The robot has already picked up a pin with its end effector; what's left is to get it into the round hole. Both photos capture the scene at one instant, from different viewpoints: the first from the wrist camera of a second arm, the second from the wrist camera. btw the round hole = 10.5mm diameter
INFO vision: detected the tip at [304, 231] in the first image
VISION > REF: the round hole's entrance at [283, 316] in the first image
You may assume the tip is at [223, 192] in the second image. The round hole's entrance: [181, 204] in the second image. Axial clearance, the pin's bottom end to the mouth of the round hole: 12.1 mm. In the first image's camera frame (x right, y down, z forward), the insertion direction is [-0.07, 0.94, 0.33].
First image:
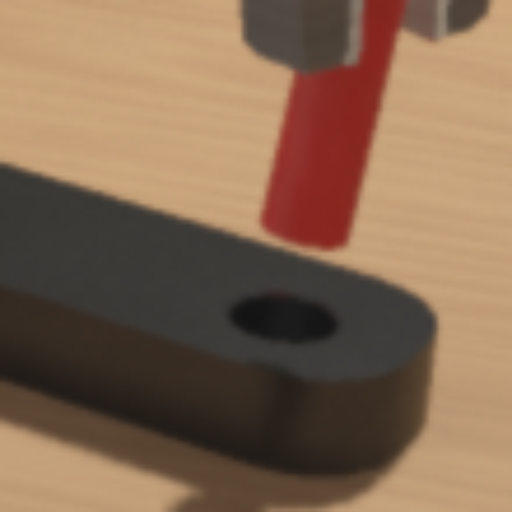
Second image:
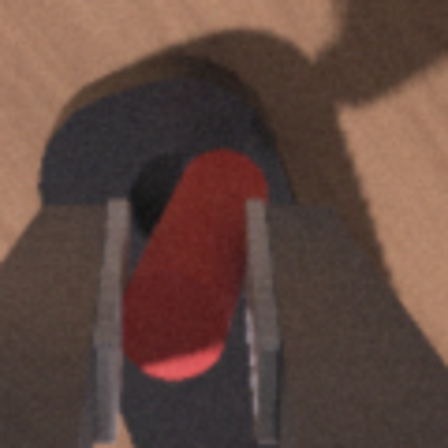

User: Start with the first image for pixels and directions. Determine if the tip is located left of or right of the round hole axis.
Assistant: Right
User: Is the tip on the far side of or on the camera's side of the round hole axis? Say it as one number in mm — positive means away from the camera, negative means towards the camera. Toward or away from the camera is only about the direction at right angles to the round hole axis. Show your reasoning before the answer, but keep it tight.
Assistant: The first image: tip at [304, 231], round hole at [283, 316]
The second image: tip at [223, 192], round hole at [181, 204]
Let g be the gap along the axis, d the offset away from the first image's camera, and s the offset to the right in the first image
s ≈ 1.0 mm
In the first image it looks 8.1 mm out along the axis: 0.9 g + 0.43 d = 8.1
In the second image it looks 4.1 mm across the axis (right is positive): -0.73 d - 0.69 s = 4.1
Solving: g = 12.1 mm, d = -6.6 mm
Answer: -6.6
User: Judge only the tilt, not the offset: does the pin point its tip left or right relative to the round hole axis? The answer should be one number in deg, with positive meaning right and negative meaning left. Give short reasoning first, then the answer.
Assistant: Tip at [304, 231]
10 mm back along its center line: [327, 132]
If it were straight, that would be at [315, 133]
The difference has a component of 12.2 px right
At about 10.87 px/mm, that's 12.2 / 10.87 = 1.1 mm
Its rear end leans asin(1.1 / 10) = 6° that way, so its tip points left
Answer: -6
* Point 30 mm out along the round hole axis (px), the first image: [315, 27]
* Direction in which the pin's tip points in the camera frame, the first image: [-0.19, 0.94, 0.27]
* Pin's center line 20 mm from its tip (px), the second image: [197, 258]
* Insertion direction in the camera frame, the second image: [0.00, -0.26, 0.97]
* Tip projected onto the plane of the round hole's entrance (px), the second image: [221, 156]
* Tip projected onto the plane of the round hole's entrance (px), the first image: [290, 348]
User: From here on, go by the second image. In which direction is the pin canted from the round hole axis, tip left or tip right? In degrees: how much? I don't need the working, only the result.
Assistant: 8° right
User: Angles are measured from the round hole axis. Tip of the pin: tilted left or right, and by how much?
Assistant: Right by 8°
